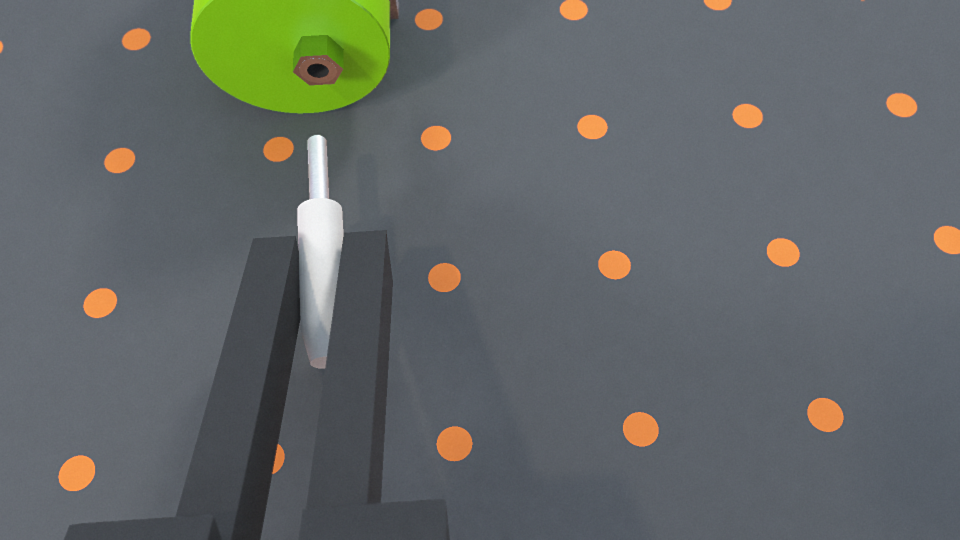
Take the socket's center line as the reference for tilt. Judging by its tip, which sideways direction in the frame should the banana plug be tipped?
Right

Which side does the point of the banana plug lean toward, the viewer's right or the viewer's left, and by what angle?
The viewer's left, 3°

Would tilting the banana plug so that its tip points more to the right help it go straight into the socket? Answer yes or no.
yes

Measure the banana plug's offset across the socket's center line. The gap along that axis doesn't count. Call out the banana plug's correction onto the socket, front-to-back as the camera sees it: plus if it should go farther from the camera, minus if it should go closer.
-5.1 mm

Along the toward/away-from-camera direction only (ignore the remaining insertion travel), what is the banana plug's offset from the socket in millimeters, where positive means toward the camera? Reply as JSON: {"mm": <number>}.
{"mm": -5.1}
